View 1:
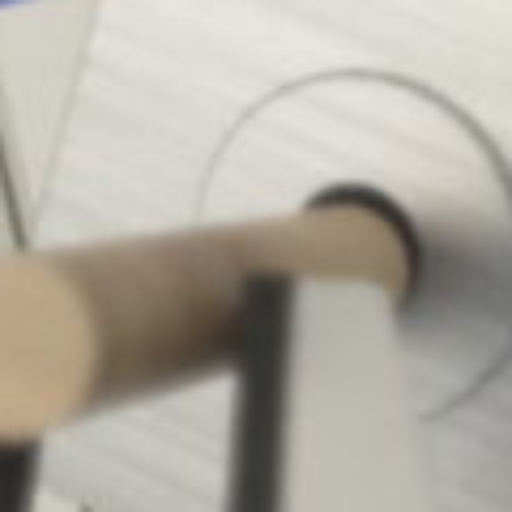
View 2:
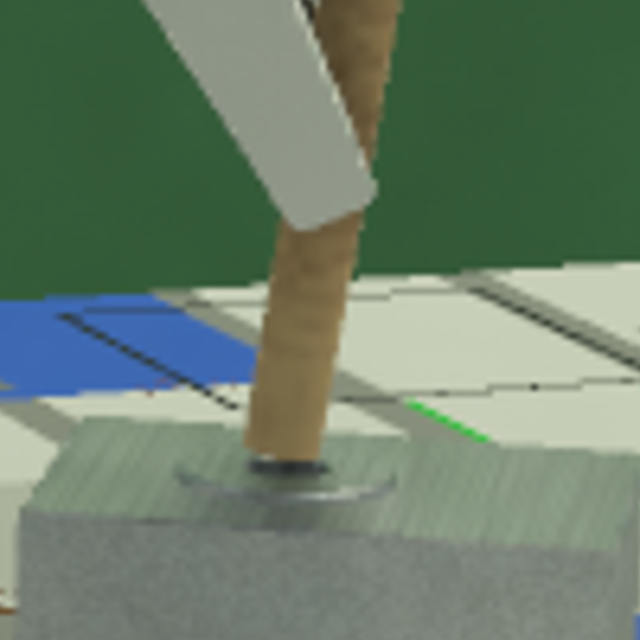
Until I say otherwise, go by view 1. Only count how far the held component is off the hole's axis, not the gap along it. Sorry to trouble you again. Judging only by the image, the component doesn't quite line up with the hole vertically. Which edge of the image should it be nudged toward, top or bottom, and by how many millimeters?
Top, 1 mm
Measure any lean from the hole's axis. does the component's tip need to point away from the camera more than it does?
no
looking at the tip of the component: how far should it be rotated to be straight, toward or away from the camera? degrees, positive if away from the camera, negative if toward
-8°
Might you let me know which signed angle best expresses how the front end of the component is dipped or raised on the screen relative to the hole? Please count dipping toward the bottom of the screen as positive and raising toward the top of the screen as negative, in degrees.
+3°
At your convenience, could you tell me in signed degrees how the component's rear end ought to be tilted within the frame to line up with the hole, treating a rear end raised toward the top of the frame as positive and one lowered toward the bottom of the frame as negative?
-3°
